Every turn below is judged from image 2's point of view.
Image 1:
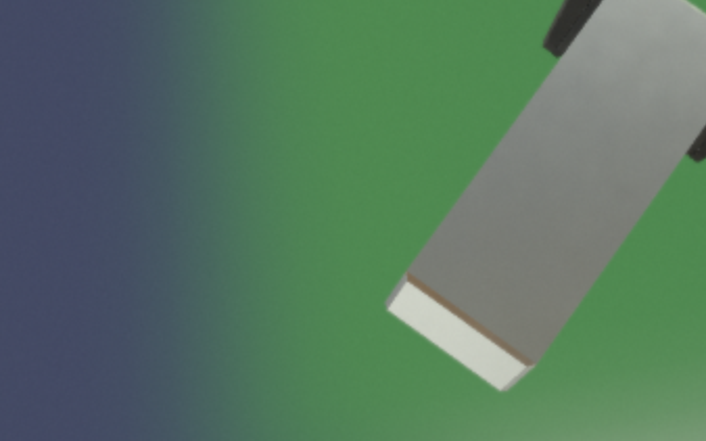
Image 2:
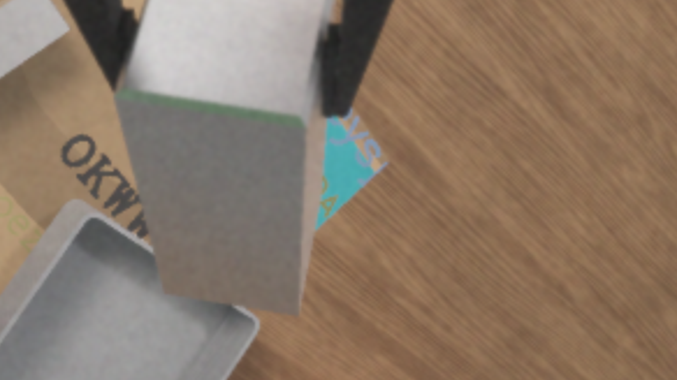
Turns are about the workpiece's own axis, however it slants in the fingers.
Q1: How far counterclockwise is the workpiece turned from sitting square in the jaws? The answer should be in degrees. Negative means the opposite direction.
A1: -6.1
